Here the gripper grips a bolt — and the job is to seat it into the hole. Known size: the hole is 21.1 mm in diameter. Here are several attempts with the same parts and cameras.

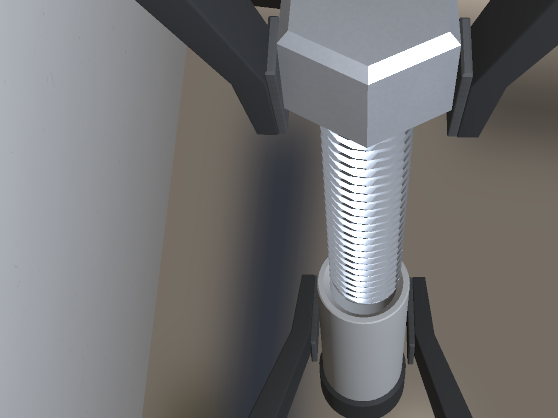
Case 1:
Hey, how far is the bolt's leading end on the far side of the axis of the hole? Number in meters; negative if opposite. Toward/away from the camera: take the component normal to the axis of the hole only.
-0.014
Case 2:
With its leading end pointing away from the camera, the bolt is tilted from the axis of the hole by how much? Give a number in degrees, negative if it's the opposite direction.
3
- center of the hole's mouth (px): (363, 280)
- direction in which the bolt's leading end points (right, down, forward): [0.03, 0.61, 0.79]

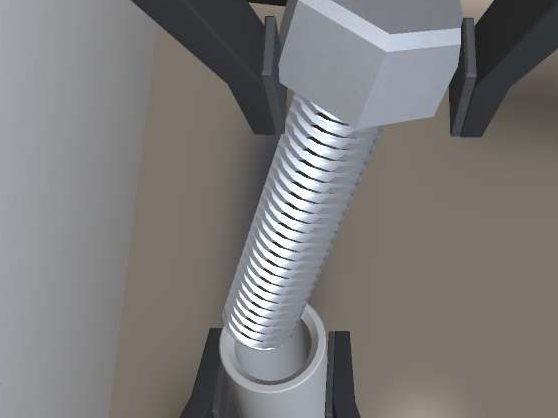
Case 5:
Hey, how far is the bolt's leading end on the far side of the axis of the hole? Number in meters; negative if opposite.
0.001
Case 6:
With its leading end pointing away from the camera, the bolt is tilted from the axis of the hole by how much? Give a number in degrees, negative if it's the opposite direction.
-5
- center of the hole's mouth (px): (272, 340)
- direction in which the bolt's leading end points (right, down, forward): [-0.27, 0.73, 0.62]

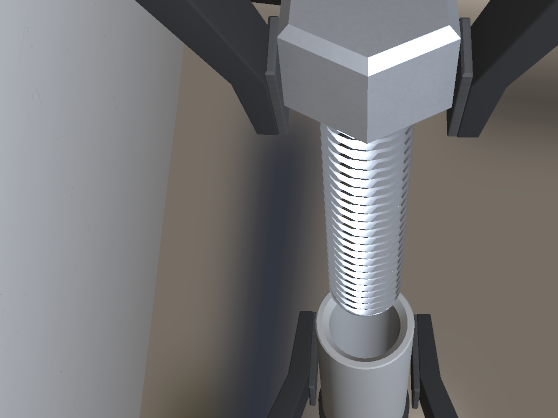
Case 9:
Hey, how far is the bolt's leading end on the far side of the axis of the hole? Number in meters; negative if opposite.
0.000
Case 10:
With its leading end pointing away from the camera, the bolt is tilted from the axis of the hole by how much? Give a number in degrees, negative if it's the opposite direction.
0
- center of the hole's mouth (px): (364, 321)
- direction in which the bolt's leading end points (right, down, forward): [0.03, 0.64, 0.76]

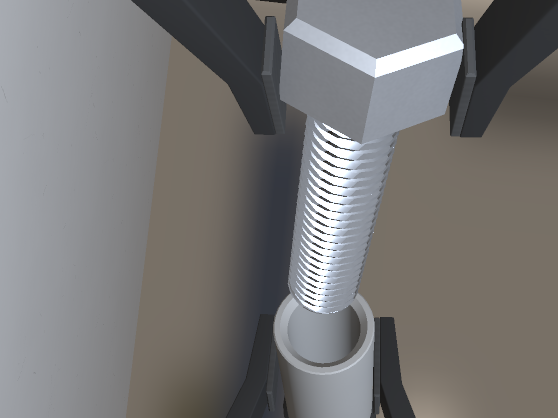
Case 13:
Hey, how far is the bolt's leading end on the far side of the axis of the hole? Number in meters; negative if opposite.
0.004
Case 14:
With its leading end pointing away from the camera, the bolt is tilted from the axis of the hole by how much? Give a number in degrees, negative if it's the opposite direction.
1
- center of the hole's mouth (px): (323, 325)
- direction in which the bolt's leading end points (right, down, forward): [-0.09, 0.64, 0.77]

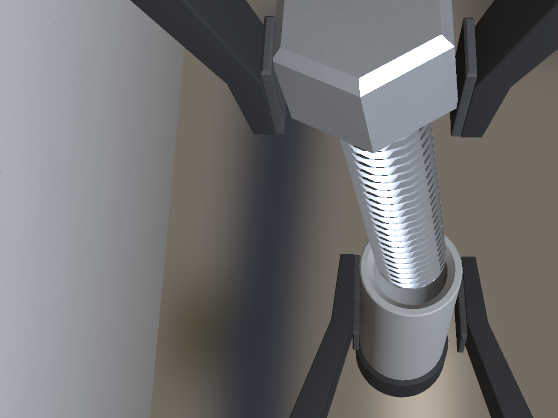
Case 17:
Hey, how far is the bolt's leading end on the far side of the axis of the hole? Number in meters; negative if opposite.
0.000
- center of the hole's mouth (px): (410, 266)
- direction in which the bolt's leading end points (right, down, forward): [0.17, 0.55, 0.82]
